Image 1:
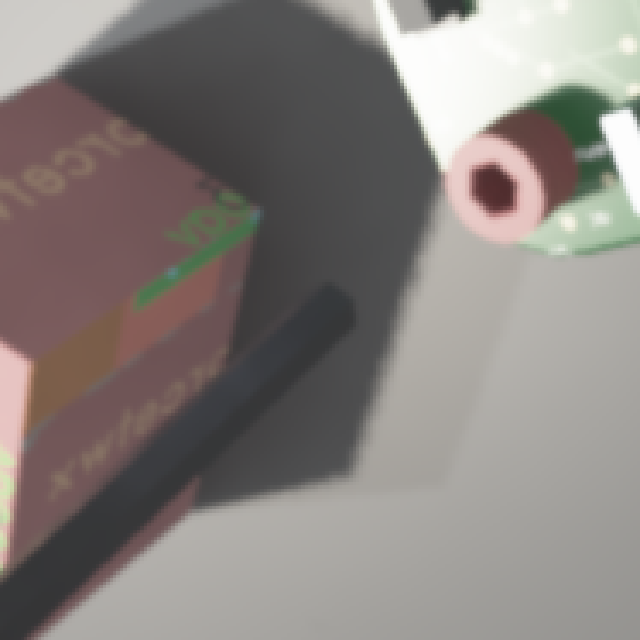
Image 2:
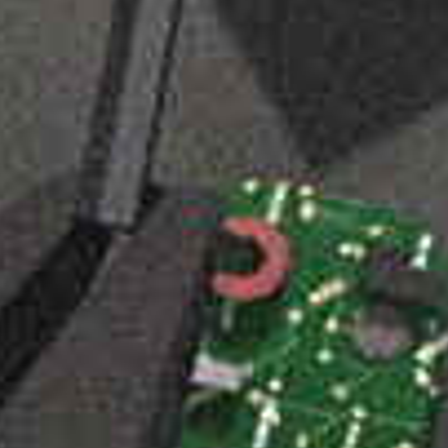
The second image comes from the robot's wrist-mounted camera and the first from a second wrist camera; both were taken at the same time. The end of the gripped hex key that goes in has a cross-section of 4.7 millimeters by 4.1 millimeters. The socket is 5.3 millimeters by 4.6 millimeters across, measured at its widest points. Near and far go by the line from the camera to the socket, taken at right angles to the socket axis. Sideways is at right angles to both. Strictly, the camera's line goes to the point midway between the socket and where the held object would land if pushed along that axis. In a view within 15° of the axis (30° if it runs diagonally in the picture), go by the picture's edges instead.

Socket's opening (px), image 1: [493, 189]
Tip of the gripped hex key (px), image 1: [335, 304]
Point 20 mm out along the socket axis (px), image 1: [369, 285]
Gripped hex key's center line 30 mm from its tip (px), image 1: [99, 523]
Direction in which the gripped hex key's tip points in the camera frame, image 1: [0.48, -0.59, 0.65]
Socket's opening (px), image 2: [244, 257]
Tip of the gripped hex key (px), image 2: [232, 255]
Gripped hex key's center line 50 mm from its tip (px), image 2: [132, 201]
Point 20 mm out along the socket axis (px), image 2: [232, 247]
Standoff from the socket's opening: 2.56 cm
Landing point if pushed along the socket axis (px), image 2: [248, 267]
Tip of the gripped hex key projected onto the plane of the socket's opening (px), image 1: [498, 179]
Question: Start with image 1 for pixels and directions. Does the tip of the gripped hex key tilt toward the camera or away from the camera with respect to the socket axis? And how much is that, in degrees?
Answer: Toward, 2 degrees
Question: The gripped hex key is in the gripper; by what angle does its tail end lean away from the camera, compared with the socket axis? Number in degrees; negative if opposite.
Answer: +2
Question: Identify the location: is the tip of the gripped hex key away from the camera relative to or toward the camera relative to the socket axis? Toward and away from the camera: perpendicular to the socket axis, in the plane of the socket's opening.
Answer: Toward
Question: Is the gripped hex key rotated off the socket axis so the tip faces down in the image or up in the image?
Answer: Up
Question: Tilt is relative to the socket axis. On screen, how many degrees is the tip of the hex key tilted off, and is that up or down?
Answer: 4°, up
